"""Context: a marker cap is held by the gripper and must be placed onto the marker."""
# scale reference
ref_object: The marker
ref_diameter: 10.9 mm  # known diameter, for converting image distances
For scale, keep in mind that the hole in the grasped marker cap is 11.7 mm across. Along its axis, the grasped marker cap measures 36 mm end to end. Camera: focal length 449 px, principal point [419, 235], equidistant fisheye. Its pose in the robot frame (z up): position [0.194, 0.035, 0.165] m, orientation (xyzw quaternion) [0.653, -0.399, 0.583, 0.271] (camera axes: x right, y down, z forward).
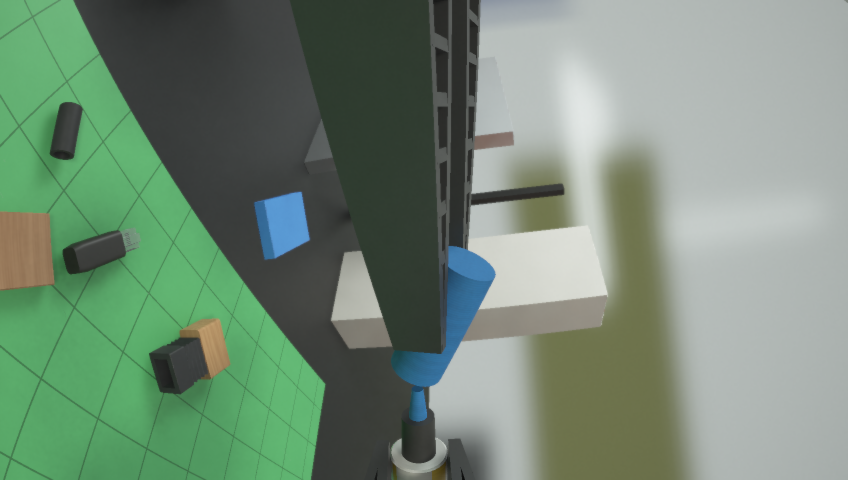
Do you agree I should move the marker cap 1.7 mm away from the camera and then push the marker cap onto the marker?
No. That move goes the wrong way. Swing the marker cap's back end 21° left and 9° away from the camera, pivoting on its leading end. Shift the marker cap 1.7 mm towards the camera. Then guide it straight on.
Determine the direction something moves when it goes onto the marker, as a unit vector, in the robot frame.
[-0.65, -0.75, -0.14]
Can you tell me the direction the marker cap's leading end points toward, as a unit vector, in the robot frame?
[-0.50, -0.70, -0.50]
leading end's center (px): [416, 367]
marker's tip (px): [417, 388]
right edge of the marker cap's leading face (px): [441, 374]
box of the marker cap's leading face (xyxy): [390, 349, 441, 387]
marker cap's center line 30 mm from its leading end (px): [458, 282]
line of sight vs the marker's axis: 54°
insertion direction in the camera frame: [0.01, 0.96, 0.28]
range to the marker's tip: 13.0 cm
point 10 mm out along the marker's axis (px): [416, 359]
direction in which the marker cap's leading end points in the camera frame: [-0.35, 0.85, 0.39]
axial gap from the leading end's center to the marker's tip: 6.1 mm
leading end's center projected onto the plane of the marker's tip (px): [416, 385]
